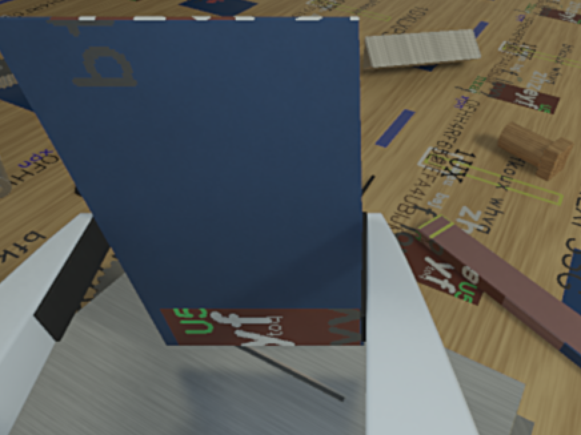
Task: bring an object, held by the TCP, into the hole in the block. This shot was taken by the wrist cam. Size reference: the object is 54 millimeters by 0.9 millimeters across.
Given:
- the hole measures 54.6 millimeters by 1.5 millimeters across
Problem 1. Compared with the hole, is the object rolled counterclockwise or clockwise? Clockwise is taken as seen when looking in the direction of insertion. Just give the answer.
counterclockwise
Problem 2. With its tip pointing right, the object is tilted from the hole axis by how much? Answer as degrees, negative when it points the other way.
3
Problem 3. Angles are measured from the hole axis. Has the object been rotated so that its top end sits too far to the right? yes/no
no
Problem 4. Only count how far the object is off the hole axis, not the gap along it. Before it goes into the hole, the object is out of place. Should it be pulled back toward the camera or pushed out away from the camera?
Pushed out
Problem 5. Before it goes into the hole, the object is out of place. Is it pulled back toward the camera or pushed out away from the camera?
Pulled back
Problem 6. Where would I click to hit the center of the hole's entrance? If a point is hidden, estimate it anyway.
(261, 356)
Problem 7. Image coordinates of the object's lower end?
(265, 345)
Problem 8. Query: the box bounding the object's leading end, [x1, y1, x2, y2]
[171, 343, 359, 346]
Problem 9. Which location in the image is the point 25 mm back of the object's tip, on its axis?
(249, 287)
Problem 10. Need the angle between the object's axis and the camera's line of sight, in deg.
34
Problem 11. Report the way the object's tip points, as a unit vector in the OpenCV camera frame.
[0.00, 0.70, 0.72]
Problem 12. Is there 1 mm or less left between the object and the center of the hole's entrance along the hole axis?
no
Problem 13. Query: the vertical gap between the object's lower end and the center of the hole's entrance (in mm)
8
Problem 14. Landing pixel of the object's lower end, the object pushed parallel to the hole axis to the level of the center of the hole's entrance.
(268, 360)
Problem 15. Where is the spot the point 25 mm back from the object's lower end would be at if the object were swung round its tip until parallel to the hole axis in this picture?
(255, 287)
